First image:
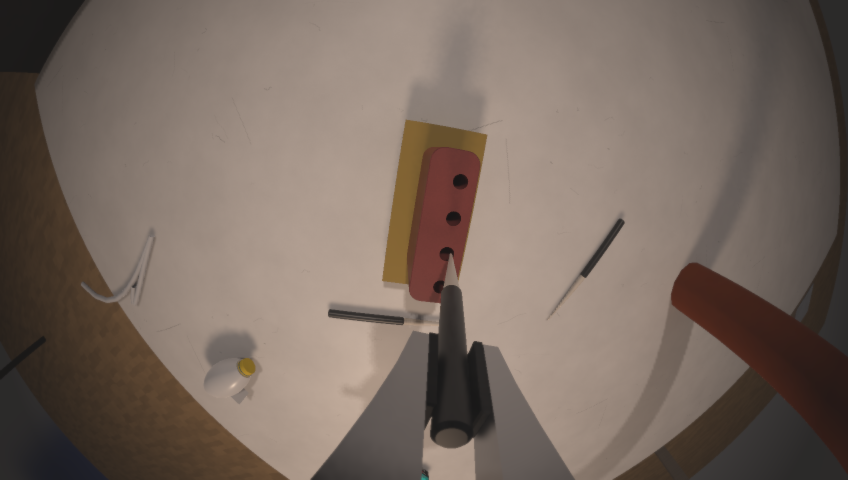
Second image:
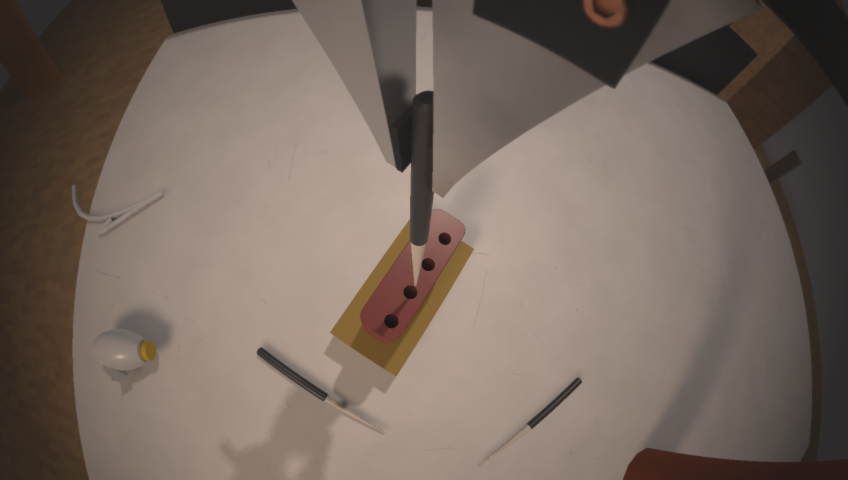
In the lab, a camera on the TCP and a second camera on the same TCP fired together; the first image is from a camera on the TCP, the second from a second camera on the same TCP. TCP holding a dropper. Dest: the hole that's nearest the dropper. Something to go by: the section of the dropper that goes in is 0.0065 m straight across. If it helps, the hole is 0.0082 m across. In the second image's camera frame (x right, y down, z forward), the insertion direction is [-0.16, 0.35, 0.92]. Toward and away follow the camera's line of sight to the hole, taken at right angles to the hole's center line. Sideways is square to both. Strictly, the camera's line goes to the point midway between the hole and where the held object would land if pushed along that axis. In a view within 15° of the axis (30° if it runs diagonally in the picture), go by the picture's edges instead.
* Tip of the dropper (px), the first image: x=450, y=254
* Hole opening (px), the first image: x=446, y=254
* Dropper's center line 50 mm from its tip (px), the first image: x=451, y=289
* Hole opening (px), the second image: x=410, y=292
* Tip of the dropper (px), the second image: x=415, y=284
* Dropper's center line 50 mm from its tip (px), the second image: x=418, y=243
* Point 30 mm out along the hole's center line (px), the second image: x=417, y=280
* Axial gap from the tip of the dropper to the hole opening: 9.2 mm
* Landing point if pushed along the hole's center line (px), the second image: x=413, y=288
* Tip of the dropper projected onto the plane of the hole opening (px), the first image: x=448, y=249

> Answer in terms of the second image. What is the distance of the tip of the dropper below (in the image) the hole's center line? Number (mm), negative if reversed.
-2.4

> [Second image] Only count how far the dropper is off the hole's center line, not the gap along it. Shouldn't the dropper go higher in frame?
No

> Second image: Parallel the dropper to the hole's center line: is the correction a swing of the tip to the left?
Yes

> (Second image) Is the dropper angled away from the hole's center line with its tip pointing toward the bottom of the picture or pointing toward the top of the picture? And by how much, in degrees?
Down, 7°

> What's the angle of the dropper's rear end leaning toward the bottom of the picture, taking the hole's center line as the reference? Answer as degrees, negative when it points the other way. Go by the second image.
-7
